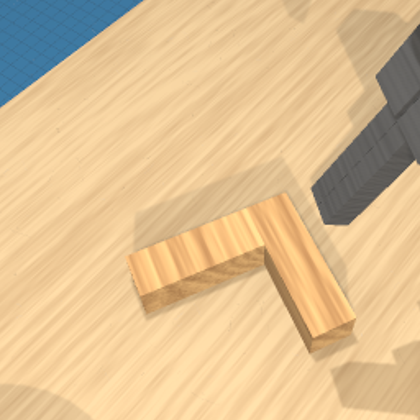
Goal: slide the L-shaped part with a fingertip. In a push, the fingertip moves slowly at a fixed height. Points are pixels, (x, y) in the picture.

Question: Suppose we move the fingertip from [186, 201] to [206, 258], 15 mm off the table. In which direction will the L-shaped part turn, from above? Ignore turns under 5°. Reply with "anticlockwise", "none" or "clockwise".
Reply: anticlockwise
